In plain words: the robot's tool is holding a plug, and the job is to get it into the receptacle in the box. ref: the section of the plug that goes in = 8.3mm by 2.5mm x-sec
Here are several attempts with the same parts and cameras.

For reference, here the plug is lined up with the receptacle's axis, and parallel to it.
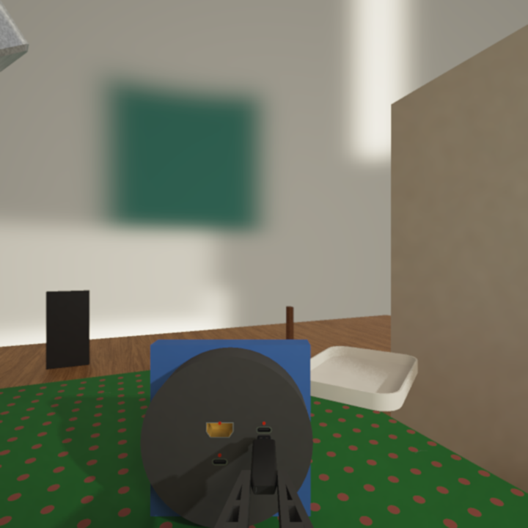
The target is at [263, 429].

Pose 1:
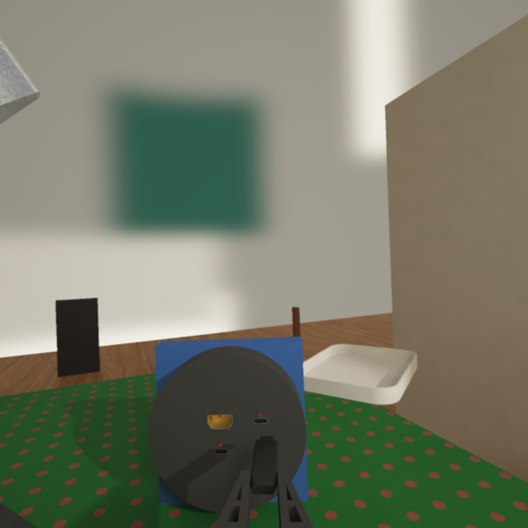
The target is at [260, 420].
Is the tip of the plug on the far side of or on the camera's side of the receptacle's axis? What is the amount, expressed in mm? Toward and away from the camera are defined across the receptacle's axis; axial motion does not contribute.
camera's side, 2.3 mm

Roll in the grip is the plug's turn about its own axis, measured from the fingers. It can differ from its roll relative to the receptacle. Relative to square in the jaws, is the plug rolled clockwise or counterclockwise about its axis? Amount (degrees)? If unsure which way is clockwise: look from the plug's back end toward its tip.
0.0°

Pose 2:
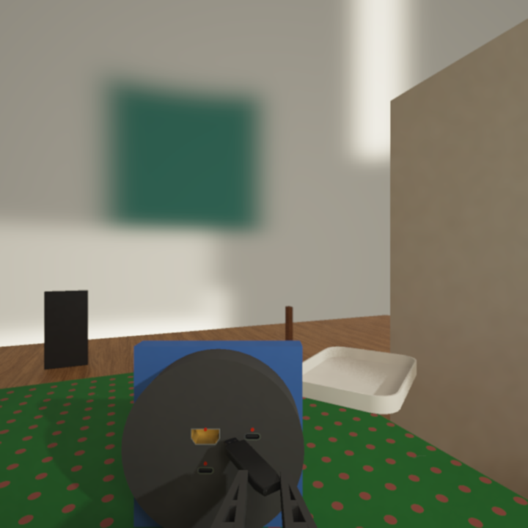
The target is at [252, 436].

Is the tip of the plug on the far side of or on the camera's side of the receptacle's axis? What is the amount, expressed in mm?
far side, 3.0 mm

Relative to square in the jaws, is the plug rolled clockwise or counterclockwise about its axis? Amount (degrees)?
counterclockwise, 1.0°

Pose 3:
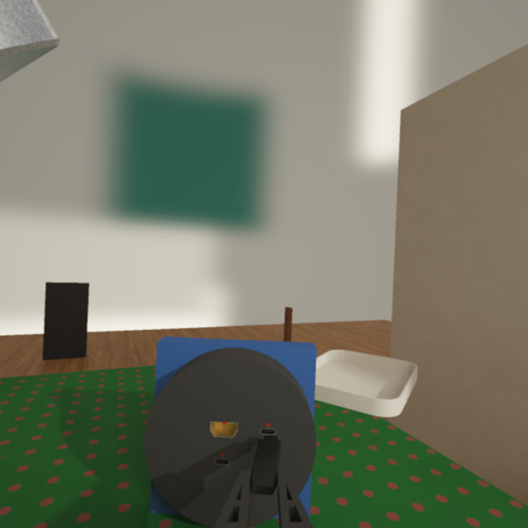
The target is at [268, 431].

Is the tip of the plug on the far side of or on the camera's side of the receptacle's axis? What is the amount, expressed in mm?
camera's side, 1.0 mm

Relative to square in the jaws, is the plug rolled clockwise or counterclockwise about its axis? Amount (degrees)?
0.0°

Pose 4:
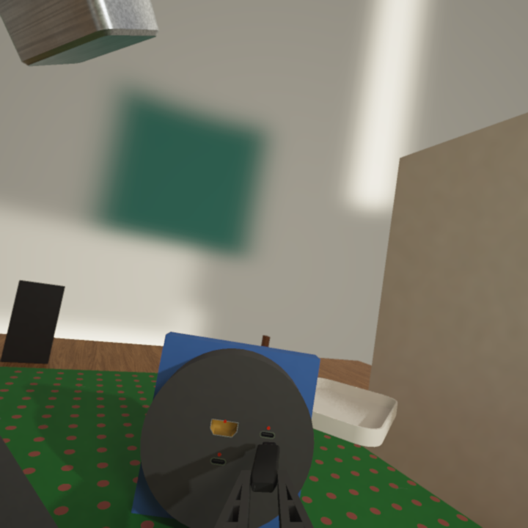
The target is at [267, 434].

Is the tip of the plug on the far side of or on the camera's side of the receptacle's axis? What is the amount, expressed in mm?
far side, 1.3 mm

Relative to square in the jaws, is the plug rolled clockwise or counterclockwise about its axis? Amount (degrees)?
counterclockwise, 0.1°

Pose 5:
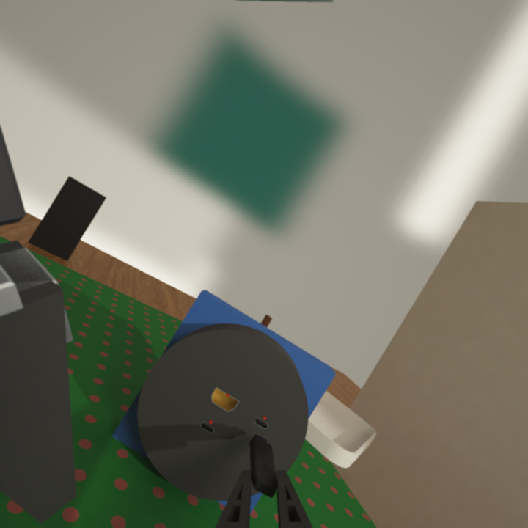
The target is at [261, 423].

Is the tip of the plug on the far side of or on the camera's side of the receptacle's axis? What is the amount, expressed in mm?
far side, 3.9 mm

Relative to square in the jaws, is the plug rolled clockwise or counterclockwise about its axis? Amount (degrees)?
clockwise, 29.1°

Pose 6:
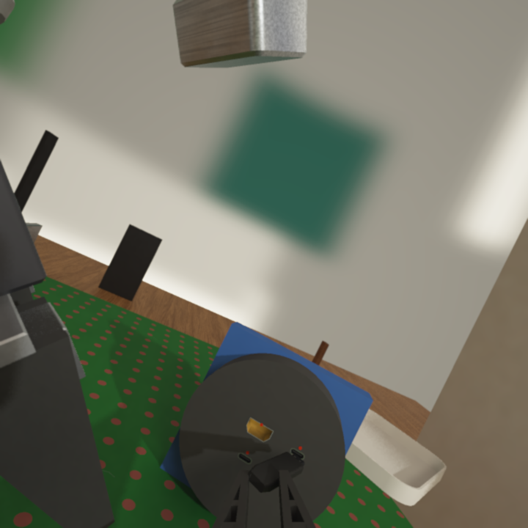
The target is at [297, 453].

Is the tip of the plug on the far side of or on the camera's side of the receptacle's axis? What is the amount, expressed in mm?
camera's side, 4.9 mm

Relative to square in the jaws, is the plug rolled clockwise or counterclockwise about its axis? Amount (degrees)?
clockwise, 30.7°
